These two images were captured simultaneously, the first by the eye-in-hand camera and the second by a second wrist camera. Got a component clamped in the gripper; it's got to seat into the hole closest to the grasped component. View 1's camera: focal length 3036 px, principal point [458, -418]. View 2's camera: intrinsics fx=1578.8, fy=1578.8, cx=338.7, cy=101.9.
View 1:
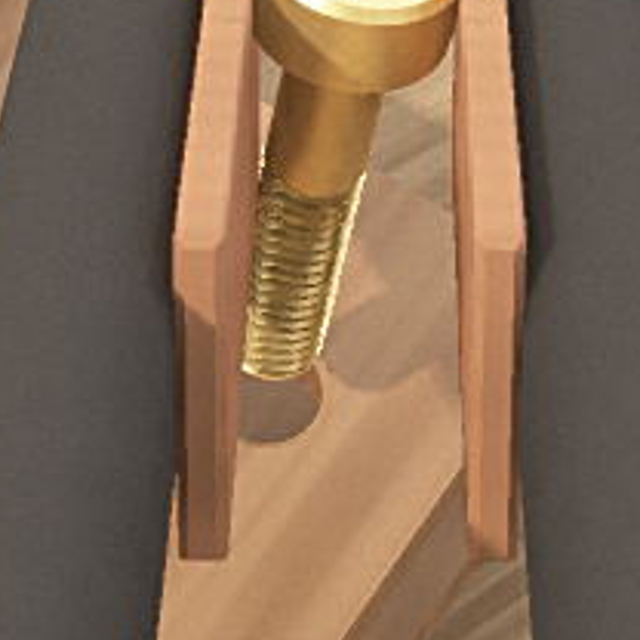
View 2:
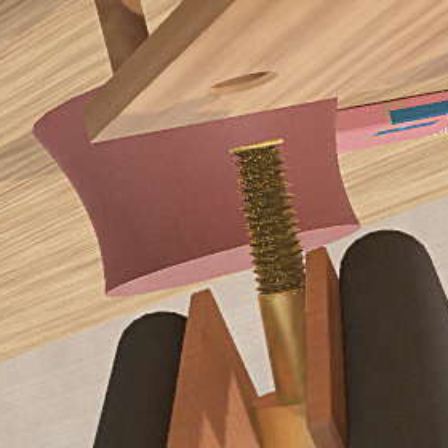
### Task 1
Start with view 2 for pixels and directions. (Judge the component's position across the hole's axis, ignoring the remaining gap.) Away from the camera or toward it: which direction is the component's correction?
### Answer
Away from the camera.
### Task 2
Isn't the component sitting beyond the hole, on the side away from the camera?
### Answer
No
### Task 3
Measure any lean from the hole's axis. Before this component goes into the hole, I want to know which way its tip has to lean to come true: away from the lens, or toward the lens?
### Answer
Away from the lens
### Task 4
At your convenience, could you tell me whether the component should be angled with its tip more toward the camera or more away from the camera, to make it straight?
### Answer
Away
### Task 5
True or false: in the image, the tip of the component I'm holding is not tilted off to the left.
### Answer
True
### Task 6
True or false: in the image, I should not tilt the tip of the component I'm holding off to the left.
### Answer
False
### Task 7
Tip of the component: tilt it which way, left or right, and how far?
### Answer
4° to the left
